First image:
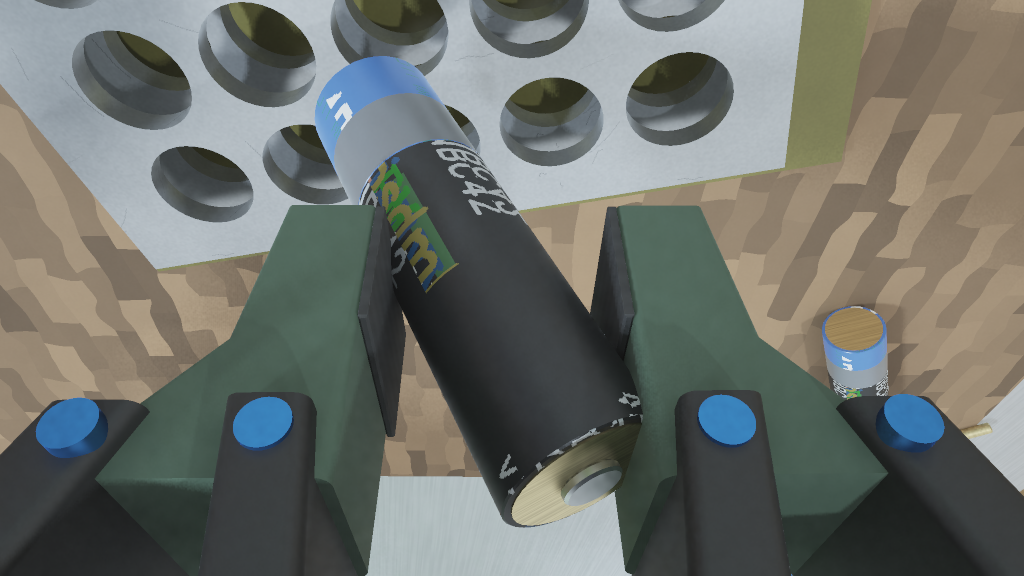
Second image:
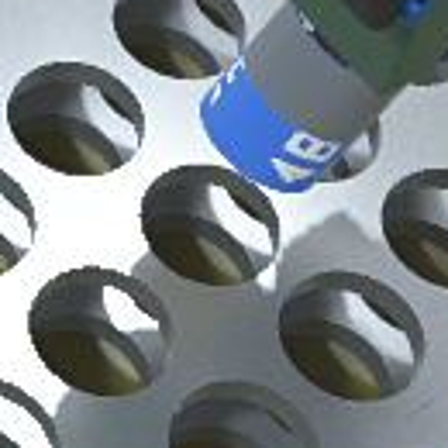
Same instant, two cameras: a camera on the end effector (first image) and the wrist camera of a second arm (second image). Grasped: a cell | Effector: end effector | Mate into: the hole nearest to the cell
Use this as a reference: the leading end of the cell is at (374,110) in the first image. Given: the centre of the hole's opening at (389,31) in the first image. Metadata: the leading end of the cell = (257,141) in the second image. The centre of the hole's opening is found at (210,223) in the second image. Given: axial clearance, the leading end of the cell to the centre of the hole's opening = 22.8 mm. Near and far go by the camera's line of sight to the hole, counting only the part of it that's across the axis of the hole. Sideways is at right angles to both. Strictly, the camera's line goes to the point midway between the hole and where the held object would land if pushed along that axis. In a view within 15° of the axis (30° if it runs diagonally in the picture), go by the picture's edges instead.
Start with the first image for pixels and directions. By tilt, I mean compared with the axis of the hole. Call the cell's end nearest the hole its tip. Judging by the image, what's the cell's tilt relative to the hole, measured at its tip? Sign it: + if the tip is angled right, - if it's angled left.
-24.3°
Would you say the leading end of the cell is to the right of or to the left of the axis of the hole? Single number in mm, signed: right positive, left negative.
+0.3
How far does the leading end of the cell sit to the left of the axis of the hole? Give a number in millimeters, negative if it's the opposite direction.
-0.3
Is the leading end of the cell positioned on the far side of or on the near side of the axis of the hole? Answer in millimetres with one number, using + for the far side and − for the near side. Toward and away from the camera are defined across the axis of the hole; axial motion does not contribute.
+1.1
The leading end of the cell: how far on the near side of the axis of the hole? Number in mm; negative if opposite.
-1.1
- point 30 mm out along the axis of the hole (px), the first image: (367,132)
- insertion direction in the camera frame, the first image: [-0.02, -0.74, 0.68]
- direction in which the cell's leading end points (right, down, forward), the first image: [-0.43, -0.69, 0.58]
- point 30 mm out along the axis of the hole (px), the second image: (266,104)
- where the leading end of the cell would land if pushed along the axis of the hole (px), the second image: (215,229)
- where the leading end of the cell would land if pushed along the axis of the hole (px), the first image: (390,37)
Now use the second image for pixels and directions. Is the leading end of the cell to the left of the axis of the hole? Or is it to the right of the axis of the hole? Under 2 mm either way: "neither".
neither
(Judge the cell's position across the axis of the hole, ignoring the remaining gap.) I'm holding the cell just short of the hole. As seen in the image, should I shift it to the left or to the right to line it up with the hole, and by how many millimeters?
To the left, 1.0 mm
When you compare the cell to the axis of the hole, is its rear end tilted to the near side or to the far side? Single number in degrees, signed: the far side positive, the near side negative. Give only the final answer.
+21.1
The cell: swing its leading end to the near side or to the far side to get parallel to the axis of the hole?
far side
